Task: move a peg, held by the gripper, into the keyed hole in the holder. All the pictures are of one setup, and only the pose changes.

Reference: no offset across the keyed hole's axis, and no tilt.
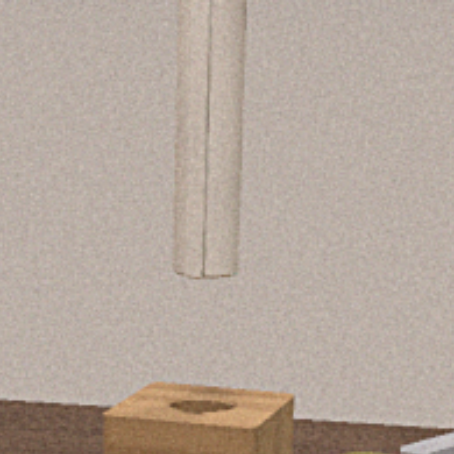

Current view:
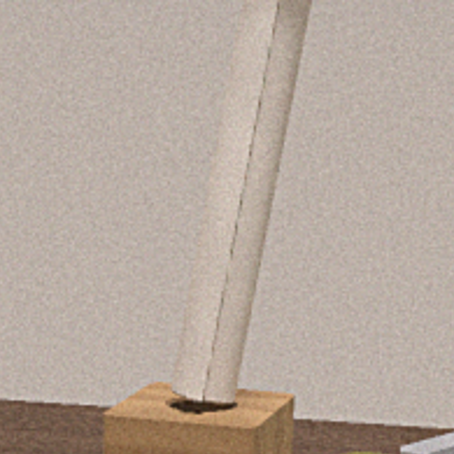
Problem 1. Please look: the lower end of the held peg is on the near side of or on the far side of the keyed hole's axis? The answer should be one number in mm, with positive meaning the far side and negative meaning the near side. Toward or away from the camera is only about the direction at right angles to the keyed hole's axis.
0
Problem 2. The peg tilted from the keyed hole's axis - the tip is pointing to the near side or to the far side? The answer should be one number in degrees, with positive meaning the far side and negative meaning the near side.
-5
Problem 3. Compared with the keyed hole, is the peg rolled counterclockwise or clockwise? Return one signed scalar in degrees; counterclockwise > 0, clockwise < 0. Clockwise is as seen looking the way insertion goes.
4
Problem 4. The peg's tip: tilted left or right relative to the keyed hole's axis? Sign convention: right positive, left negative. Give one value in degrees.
-9
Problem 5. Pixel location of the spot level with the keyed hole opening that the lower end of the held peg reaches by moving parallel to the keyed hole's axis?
(201, 404)
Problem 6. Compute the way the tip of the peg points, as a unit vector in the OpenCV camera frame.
[-0.19, 0.95, 0.26]

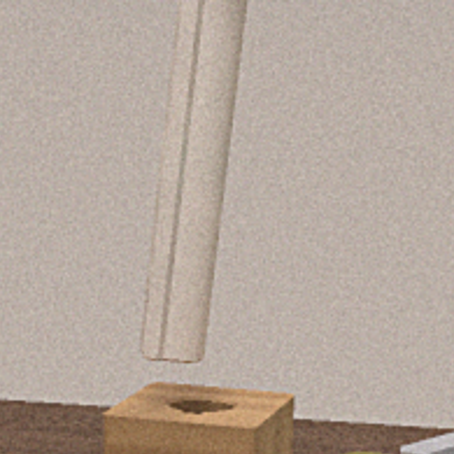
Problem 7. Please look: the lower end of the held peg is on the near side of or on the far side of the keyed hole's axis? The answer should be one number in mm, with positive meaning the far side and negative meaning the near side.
-1
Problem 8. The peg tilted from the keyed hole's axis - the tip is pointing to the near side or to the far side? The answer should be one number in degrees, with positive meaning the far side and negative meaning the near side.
-1
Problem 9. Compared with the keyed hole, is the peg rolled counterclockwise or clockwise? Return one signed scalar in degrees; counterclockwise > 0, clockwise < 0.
-14
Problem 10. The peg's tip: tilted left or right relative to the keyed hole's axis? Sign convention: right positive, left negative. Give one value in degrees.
-5
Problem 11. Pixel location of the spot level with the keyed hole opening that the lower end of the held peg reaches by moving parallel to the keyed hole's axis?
(170, 404)
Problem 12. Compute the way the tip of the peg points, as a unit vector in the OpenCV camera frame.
[-0.12, 0.94, 0.33]

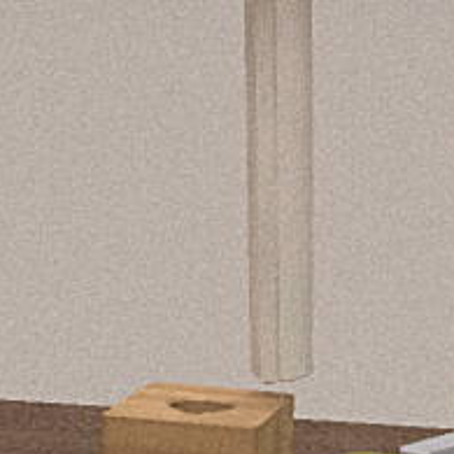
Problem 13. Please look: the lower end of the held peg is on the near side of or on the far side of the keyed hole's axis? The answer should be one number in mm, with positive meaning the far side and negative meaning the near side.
8
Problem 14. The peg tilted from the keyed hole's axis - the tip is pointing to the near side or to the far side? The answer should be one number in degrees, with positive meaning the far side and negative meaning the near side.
6
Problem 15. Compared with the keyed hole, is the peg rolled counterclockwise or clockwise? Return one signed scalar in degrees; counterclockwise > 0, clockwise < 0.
-5
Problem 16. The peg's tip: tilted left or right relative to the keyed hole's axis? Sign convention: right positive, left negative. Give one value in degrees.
3
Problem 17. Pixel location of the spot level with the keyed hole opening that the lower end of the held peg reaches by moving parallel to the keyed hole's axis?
(281, 395)
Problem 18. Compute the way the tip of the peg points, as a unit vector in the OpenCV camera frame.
[0.02, 0.90, 0.44]

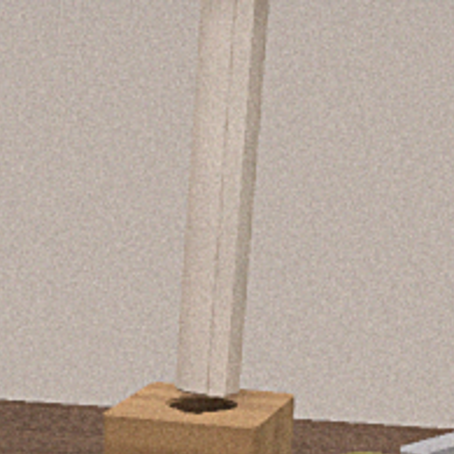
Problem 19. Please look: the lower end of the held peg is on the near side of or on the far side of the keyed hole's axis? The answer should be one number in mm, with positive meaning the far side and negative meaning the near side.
1
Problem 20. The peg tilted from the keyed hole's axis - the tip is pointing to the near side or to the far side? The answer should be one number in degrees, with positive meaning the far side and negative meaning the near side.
-2
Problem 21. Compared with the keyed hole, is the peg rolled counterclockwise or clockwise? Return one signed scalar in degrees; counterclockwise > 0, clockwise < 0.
28
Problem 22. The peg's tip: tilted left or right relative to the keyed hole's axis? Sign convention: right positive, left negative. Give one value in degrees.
-3
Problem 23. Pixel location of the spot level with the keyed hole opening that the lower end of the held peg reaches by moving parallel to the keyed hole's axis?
(206, 401)
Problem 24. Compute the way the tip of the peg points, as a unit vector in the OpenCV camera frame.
[-0.07, 0.95, 0.31]

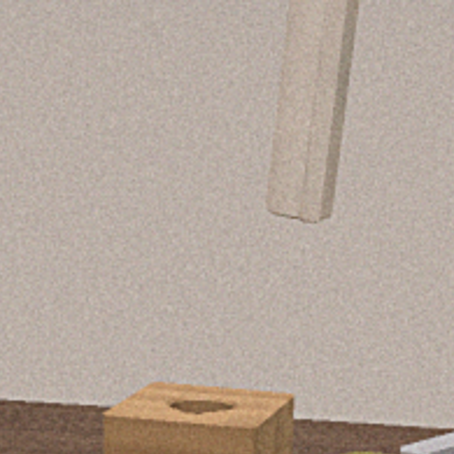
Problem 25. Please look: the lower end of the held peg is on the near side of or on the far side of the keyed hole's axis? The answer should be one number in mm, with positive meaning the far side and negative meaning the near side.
-2
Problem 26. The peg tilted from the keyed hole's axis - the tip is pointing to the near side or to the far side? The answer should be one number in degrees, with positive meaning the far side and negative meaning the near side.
5
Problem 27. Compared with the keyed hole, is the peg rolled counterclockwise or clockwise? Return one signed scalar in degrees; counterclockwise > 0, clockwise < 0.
29
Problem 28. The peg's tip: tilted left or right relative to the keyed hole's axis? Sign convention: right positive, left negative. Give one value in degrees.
-4
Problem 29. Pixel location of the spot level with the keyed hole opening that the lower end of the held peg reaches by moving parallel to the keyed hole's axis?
(290, 410)
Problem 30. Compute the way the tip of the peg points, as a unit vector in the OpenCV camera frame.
[-0.11, 0.90, 0.42]

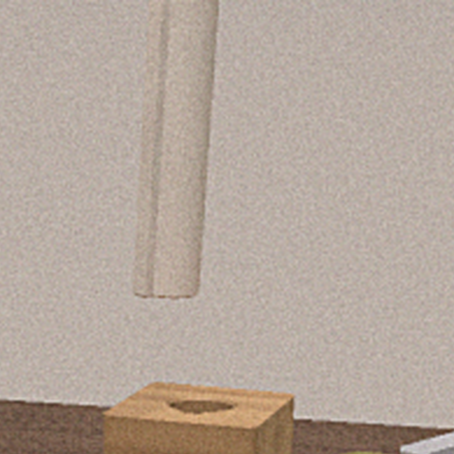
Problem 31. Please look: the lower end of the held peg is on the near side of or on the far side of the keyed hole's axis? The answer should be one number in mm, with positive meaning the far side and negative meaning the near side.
7
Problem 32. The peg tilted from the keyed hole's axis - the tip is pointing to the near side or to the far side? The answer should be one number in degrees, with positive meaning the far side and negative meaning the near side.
3
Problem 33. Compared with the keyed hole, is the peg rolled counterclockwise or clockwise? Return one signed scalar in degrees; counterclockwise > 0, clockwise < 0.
-25
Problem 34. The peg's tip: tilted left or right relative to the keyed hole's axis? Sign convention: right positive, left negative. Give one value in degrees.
-2
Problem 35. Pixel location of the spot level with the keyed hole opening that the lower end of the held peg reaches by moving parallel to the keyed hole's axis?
(164, 392)
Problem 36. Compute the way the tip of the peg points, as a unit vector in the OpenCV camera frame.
[-0.07, 0.91, 0.40]

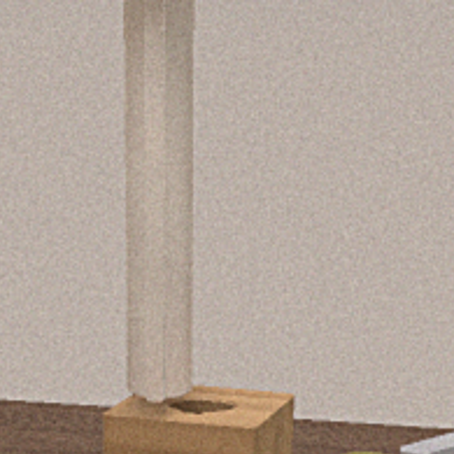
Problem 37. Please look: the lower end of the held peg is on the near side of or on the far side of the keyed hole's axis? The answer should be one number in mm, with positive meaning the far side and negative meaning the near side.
-1
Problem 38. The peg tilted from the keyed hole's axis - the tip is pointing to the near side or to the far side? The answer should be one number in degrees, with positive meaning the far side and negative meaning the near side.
5
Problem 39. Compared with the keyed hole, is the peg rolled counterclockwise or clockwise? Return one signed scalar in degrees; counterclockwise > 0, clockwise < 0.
10
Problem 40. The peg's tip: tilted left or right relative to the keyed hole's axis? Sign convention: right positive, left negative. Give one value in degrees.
1
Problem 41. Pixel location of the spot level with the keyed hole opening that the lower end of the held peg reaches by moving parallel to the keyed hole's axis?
(159, 404)
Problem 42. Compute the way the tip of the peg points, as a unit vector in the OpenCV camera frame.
[-0.01, 0.91, 0.42]
